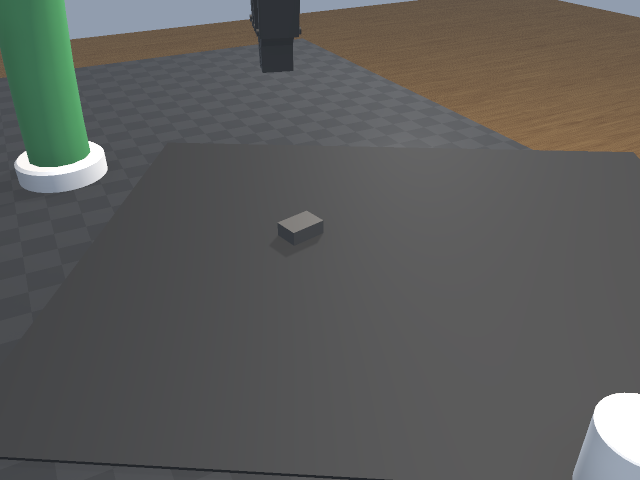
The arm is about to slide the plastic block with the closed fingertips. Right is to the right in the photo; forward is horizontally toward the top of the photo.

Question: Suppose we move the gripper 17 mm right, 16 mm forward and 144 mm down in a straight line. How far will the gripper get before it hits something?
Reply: All the way
